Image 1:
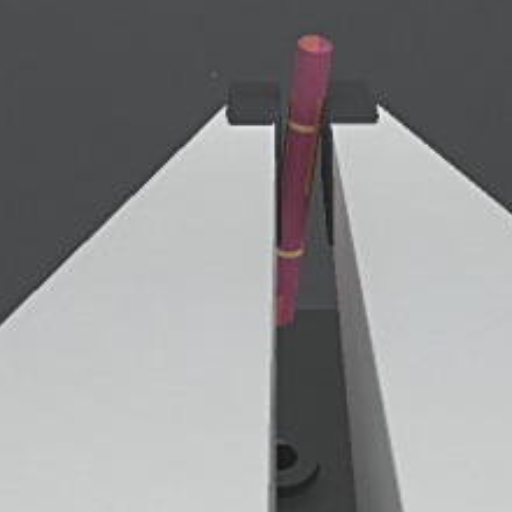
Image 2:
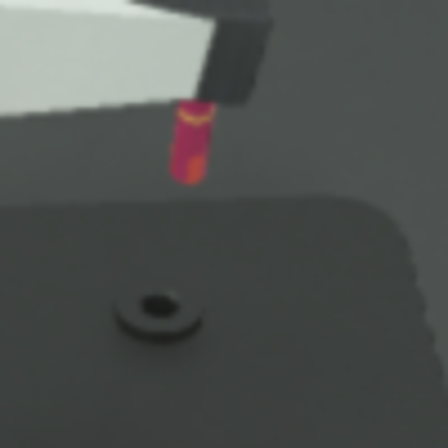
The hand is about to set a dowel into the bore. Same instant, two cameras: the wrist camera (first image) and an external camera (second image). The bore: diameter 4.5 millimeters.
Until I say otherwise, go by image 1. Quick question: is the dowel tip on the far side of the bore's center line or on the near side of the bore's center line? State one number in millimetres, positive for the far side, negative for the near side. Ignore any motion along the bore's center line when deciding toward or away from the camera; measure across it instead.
2
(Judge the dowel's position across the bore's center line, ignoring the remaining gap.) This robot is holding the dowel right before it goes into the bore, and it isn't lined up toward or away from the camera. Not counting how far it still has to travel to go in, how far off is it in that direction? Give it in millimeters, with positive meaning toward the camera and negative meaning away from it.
-2 mm
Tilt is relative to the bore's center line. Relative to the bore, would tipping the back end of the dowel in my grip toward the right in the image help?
No
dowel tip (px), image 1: (276, 318)
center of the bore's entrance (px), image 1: (279, 455)
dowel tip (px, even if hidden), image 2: (187, 173)
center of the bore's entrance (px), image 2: (159, 304)
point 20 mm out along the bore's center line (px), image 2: (170, 169)
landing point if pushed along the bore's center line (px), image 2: (176, 302)
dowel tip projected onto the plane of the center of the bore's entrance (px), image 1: (278, 443)
